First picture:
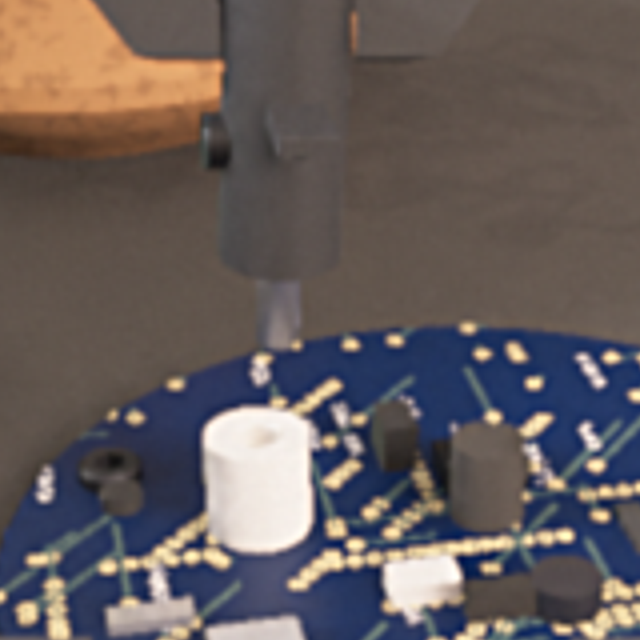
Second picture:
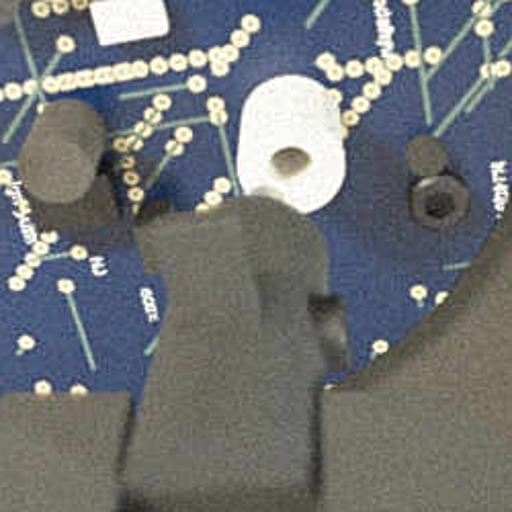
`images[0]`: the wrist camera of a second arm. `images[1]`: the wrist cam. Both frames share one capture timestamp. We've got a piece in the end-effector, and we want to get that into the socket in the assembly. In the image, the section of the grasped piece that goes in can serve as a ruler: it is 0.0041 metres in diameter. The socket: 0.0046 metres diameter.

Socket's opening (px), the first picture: [257, 434]
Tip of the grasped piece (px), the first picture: [276, 339]
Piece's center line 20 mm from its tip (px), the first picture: [283, 147]
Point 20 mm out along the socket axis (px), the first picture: [253, 251]
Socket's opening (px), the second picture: [290, 167]
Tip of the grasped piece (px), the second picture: [264, 204]
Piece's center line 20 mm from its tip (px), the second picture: [243, 337]
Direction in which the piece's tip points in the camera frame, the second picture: [0.05, -0.43, 0.90]
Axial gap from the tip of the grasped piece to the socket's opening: 12 mm
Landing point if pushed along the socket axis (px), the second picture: [268, 141]
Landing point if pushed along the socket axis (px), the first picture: [278, 449]

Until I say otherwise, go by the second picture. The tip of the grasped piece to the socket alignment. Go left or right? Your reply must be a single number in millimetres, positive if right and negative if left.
2

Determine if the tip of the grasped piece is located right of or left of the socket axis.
Left

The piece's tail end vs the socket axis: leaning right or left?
Left

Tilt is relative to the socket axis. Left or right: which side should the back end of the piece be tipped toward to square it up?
Right

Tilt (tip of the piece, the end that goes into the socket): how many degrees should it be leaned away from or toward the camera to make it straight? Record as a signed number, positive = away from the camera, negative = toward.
-2°

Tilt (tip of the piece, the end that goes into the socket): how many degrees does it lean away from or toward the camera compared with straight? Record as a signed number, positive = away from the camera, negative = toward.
2°

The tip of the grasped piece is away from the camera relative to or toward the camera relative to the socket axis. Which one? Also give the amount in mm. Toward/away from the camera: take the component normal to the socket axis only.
3 mm toward

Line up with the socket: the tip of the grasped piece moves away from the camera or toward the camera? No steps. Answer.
Away
